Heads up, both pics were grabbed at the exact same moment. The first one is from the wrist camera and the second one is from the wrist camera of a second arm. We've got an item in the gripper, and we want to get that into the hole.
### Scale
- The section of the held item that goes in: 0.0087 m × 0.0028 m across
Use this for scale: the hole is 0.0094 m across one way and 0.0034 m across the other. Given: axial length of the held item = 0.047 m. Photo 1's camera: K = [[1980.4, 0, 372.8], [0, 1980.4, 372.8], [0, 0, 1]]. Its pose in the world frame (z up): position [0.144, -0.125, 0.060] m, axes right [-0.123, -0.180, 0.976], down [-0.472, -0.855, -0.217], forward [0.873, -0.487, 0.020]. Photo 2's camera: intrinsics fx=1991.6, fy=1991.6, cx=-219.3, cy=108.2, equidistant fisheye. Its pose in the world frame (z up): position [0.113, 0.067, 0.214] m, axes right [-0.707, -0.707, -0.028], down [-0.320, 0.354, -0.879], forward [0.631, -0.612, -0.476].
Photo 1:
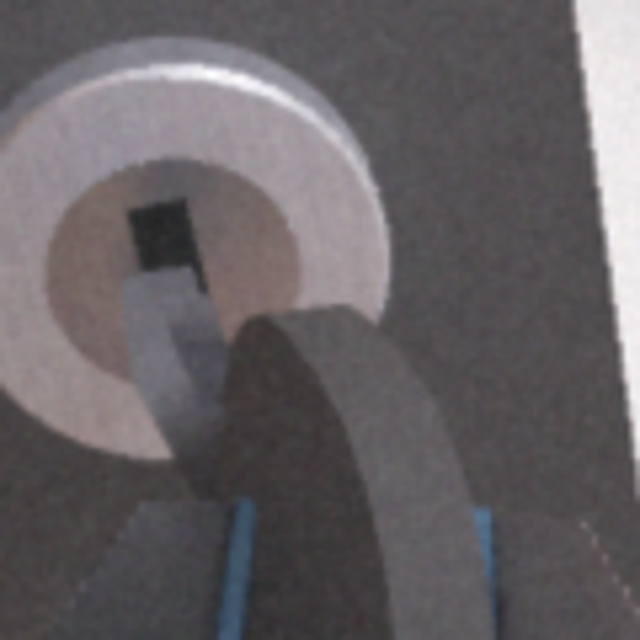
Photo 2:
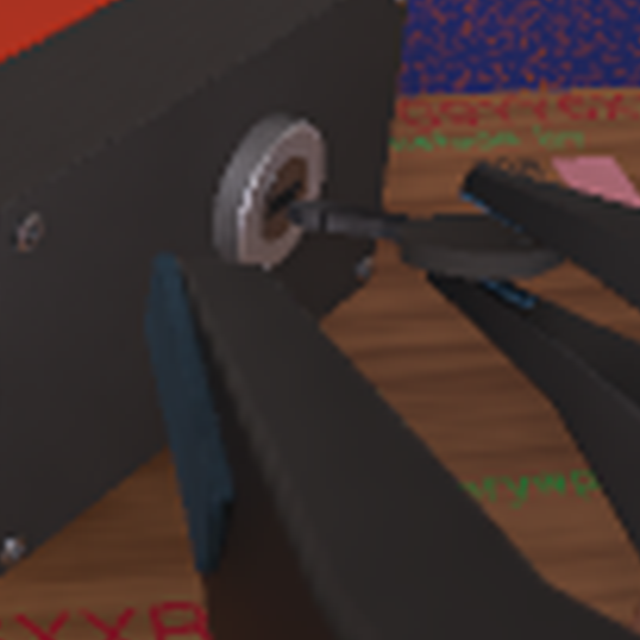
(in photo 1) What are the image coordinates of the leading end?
[146, 298]
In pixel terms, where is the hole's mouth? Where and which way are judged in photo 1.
[174, 276]
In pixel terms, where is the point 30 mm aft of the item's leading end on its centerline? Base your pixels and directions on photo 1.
[307, 556]
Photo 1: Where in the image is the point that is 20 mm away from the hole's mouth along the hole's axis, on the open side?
[188, 453]
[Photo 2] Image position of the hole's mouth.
[284, 199]
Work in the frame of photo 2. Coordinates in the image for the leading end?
[291, 210]
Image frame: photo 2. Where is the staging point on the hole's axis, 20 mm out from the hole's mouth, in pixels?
[391, 243]
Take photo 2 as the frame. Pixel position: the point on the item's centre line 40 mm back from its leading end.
[514, 250]
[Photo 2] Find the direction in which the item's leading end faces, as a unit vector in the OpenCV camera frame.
[-0.68, -0.12, 0.72]
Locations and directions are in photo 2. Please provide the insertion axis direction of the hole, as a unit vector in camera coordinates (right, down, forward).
[-0.71, -0.32, 0.63]
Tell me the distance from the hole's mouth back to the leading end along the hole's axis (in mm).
1.4 mm
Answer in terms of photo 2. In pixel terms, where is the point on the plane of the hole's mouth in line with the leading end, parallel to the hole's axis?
[284, 207]
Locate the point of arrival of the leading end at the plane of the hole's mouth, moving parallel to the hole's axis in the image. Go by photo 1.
[146, 288]
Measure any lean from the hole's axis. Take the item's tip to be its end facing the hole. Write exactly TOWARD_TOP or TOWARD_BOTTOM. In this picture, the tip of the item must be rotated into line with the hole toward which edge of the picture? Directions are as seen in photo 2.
TOWARD_TOP
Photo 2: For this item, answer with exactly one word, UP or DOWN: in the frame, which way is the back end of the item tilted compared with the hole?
UP
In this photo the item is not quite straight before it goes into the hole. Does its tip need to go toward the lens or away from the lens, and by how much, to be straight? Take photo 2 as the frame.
Toward the lens, 7°
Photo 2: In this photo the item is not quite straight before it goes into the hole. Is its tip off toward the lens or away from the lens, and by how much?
Away from the lens, 7°
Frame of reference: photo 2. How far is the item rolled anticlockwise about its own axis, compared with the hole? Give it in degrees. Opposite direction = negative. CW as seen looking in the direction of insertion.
-13
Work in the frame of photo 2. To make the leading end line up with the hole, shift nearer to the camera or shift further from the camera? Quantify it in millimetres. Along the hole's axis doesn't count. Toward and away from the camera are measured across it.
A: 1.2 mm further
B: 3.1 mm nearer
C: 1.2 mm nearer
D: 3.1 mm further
C
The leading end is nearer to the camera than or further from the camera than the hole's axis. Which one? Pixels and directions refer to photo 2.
further
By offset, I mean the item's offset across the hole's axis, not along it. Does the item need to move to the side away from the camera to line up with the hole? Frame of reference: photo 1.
No
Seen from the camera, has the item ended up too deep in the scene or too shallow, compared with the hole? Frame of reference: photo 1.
Too deep
